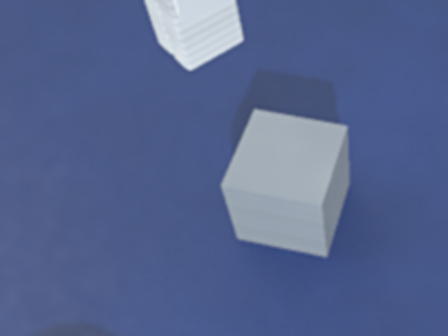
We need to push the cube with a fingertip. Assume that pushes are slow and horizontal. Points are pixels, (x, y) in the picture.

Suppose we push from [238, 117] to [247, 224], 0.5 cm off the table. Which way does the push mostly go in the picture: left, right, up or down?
down

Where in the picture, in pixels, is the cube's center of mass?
[291, 183]

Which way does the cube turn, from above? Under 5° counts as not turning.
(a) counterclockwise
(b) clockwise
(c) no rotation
a
